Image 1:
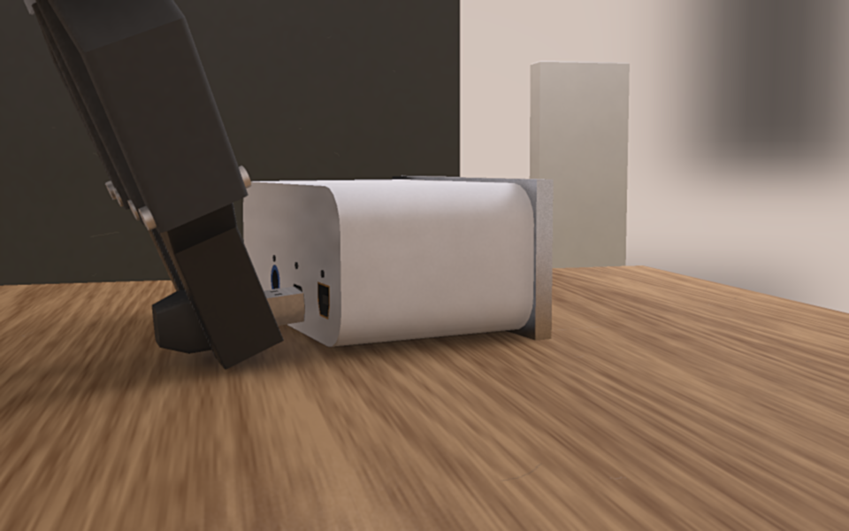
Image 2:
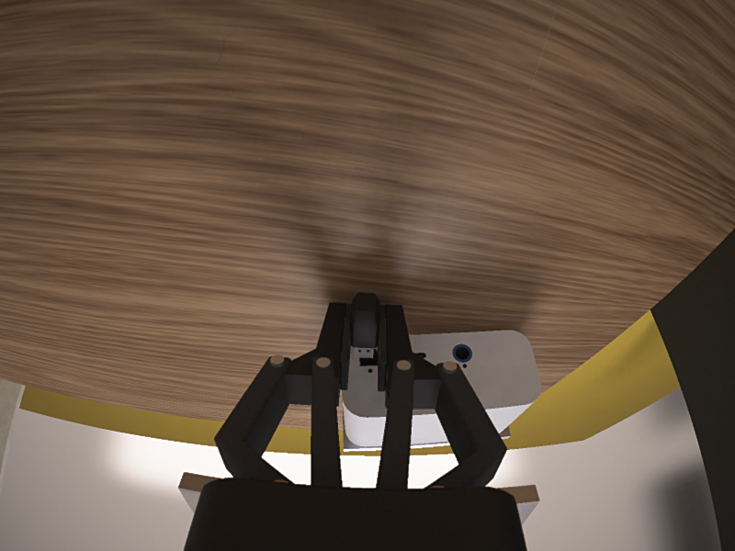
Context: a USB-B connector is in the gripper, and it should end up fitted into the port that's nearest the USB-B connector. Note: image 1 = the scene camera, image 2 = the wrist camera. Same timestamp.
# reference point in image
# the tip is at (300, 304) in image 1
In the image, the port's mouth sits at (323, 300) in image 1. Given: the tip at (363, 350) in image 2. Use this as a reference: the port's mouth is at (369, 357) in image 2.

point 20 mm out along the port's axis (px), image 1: (243, 306)
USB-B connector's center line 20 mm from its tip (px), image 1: (217, 316)
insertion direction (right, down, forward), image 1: [0.90, -0.05, 0.43]
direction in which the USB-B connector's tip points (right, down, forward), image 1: [0.90, -0.13, 0.41]
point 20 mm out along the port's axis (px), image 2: (370, 335)
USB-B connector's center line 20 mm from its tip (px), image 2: (365, 324)
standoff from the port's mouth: 0.68 cm
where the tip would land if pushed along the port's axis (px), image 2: (363, 357)
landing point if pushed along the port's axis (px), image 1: (327, 302)

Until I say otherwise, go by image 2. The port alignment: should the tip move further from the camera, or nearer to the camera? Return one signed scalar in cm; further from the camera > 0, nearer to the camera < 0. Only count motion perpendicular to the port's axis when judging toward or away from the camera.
0.02

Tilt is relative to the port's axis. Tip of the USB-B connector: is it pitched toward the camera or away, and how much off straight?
Toward, 5°

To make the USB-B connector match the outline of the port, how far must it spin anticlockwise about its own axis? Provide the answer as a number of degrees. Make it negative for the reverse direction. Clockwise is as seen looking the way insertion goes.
4

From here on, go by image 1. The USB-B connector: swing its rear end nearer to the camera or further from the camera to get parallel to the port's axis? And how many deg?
nearer, 1 degree
